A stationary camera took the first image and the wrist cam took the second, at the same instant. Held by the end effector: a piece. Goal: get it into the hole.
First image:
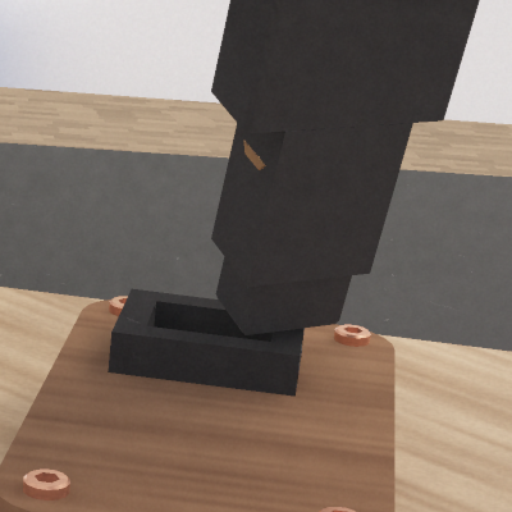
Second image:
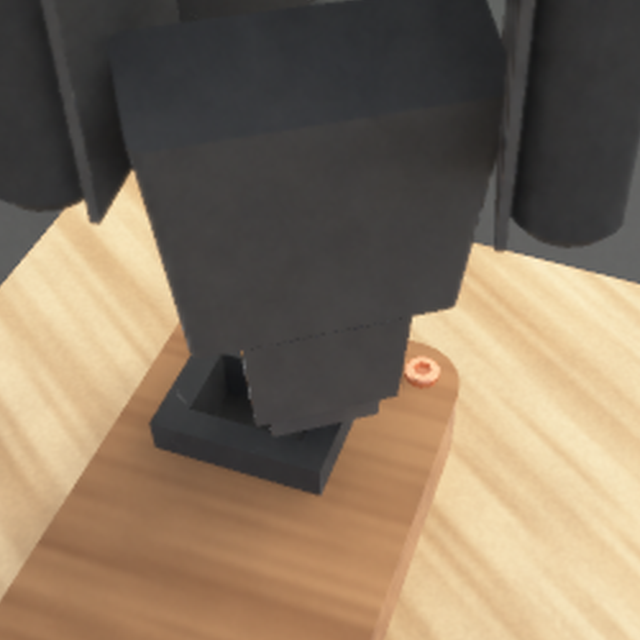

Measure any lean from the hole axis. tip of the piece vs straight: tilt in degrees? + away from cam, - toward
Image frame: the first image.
+16°

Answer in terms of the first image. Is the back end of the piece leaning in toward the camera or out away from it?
toward

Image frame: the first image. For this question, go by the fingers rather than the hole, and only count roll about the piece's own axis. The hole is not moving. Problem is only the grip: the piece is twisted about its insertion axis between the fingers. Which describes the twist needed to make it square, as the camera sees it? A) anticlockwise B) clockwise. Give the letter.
B

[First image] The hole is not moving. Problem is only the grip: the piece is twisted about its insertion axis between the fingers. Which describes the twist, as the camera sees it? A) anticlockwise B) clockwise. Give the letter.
A

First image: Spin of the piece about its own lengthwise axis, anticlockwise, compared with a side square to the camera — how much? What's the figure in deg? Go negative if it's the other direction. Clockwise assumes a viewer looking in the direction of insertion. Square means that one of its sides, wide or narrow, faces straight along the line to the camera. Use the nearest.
35

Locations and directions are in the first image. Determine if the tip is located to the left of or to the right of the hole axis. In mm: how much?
right, 7 mm

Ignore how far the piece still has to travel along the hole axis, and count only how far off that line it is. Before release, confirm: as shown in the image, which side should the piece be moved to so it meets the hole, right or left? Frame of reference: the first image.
Left

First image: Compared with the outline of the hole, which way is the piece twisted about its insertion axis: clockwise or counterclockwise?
It's twisted counterclockwise.

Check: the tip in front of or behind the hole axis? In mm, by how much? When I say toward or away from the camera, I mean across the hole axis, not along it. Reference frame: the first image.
0 mm

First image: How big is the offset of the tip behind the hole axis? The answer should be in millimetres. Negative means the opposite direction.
0

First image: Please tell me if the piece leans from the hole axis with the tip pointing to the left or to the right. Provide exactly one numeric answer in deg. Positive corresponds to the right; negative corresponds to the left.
-6

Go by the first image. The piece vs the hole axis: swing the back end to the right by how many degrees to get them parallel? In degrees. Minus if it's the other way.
-6
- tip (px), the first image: (276, 311)
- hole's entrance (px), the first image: (212, 321)
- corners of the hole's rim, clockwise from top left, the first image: (156, 301), (276, 316), (271, 341), (146, 325)
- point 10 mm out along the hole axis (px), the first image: (221, 240)
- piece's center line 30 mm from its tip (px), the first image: (333, 89)
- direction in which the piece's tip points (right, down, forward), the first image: [-0.20, 0.79, 0.58]
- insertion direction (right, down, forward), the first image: [-0.11, 0.93, 0.34]
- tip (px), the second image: (318, 397)
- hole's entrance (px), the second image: (260, 395)
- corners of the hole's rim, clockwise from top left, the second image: (221, 353), (329, 383), (302, 441), (189, 408)
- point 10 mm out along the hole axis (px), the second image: (254, 341)
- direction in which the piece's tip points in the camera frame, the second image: [-0.09, 0.38, 0.92]
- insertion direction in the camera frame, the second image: [-0.06, 0.63, 0.77]
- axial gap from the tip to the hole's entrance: 2 mm
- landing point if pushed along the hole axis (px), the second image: (318, 407)
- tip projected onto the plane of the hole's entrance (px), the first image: (274, 327)

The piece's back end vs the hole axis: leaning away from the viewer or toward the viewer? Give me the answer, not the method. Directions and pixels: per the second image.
toward

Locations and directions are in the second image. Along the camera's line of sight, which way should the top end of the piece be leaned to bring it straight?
Away from the camera
